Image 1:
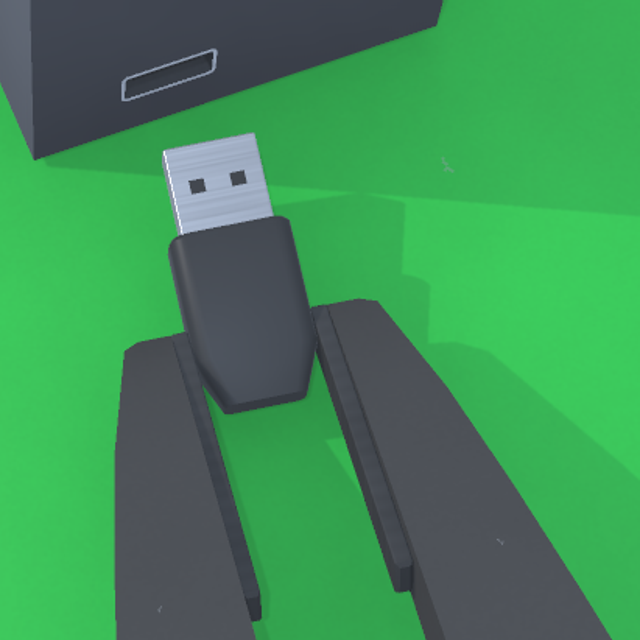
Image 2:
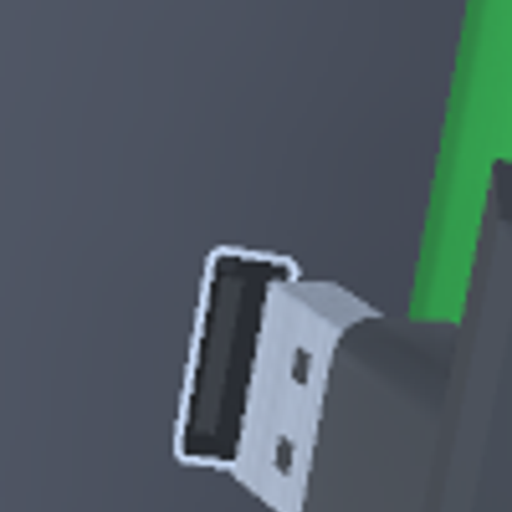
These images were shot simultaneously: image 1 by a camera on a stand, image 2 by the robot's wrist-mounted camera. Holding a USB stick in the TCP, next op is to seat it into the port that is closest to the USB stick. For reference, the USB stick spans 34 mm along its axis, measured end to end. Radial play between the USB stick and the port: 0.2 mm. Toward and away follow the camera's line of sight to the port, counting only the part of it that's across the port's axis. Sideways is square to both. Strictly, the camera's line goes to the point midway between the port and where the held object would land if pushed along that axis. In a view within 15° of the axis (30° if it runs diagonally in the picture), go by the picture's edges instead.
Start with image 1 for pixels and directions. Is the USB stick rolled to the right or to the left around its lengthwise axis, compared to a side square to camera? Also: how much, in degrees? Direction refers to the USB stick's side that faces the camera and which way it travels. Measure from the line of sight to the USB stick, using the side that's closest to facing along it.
right, 6.7°
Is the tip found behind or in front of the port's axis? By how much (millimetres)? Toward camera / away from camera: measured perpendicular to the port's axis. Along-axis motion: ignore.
in front, 0.4 mm
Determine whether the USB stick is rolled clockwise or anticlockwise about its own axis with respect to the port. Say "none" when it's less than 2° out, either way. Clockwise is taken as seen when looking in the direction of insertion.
anticlockwise
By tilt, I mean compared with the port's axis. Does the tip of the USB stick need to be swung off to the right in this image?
No.
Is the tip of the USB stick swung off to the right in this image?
Yes.
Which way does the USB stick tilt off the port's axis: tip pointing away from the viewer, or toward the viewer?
toward
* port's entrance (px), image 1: (168, 75)
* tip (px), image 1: (207, 145)
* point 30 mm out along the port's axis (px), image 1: (258, 264)
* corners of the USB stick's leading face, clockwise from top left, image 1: (162, 149), (254, 131), (252, 142), (161, 160)
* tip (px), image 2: (283, 379)
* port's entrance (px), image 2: (235, 359)
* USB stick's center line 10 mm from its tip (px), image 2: (362, 438)
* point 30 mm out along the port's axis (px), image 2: (387, 438)
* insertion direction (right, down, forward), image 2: [-0.28, -0.17, 0.95]
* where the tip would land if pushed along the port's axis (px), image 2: (228, 351)
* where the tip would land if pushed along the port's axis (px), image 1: (172, 71)
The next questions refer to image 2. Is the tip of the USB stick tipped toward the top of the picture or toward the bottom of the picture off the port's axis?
up
